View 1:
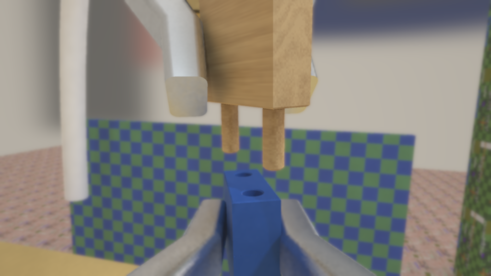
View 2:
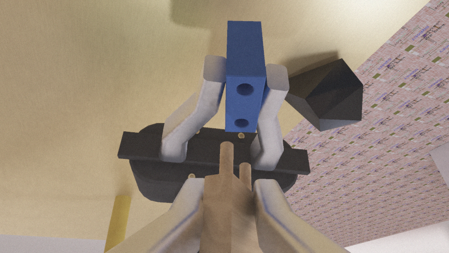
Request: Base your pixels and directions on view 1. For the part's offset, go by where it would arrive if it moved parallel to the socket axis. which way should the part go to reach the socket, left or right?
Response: left
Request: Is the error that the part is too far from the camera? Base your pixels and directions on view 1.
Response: No
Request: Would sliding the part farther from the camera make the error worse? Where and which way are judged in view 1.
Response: No
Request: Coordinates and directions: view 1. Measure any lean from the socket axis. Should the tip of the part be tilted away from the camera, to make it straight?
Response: No
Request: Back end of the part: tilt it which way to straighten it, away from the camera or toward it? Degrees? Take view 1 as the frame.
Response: Away from the camera, 2.9°
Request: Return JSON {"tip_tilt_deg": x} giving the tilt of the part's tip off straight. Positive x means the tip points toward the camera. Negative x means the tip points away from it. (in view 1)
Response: {"tip_tilt_deg": -2.9}
